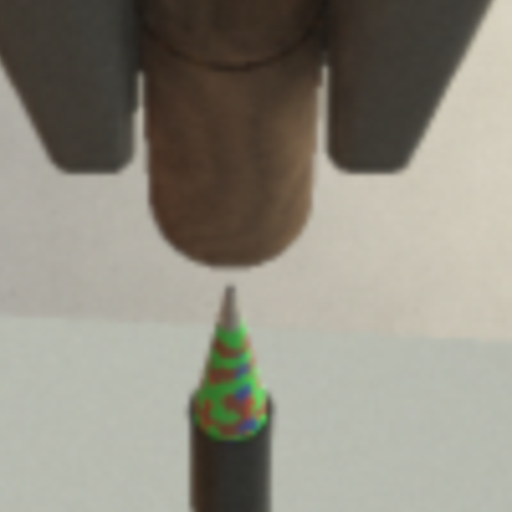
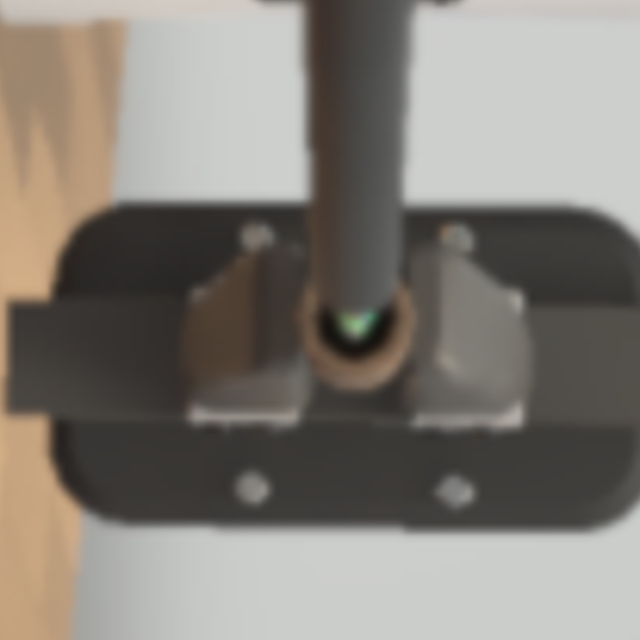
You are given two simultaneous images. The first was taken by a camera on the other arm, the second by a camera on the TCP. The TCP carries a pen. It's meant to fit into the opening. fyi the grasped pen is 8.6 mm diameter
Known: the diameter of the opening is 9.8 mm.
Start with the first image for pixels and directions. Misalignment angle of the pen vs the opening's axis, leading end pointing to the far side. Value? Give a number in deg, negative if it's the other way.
12
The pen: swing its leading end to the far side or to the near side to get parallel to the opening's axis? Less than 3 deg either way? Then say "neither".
near side
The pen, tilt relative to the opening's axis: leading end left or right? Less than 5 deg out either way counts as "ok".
ok
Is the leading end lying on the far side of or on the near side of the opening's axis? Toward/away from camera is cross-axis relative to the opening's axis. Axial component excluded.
far side
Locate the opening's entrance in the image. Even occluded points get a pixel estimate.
[230, 197]
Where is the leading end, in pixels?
[230, 288]
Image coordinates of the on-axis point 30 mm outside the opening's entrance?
[230, 339]
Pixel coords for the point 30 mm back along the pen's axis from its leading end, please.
[230, 459]
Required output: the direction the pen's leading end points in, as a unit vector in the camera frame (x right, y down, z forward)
[0.00, -0.61, -0.80]
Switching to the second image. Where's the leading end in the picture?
[354, 332]
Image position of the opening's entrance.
[354, 317]
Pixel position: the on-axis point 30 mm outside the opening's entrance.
[354, 296]
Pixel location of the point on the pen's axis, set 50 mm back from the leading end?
[355, 171]
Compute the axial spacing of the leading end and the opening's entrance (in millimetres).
25.9 mm
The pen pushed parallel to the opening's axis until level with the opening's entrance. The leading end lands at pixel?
[353, 347]
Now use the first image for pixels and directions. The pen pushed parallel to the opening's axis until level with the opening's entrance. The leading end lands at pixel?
[230, 160]
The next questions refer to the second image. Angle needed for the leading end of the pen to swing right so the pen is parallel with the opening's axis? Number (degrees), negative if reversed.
0
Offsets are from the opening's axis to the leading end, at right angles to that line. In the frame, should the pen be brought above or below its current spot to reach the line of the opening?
Above
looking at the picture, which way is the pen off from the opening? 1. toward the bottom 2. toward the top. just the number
1
